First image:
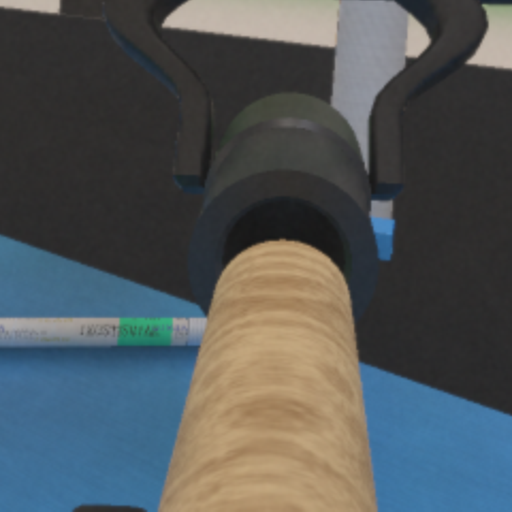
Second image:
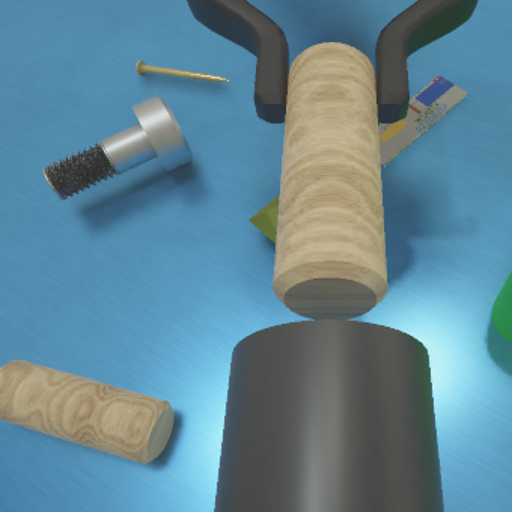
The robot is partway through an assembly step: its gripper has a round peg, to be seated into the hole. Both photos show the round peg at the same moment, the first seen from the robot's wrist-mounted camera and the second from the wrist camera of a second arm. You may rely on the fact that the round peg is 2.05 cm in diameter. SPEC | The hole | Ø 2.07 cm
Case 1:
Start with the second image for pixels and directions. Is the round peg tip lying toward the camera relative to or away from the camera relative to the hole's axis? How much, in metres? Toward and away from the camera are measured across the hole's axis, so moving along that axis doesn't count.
Away, 0.0008 m
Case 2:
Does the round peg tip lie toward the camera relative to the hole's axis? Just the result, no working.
No
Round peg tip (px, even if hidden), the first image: (282, 300)
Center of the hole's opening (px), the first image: (283, 263)
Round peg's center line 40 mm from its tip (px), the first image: (269, 497)
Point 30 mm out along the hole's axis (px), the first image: (276, 364)
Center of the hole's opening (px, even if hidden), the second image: (330, 361)
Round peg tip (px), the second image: (330, 300)
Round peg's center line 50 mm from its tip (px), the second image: (331, 105)
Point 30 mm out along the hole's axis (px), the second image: (331, 214)
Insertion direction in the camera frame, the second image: [0.00, 0.85, -0.53]
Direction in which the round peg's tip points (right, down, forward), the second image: [0.00, 0.84, -0.54]
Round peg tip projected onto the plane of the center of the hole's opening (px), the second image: (329, 363)
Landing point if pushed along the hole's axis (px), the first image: (284, 267)
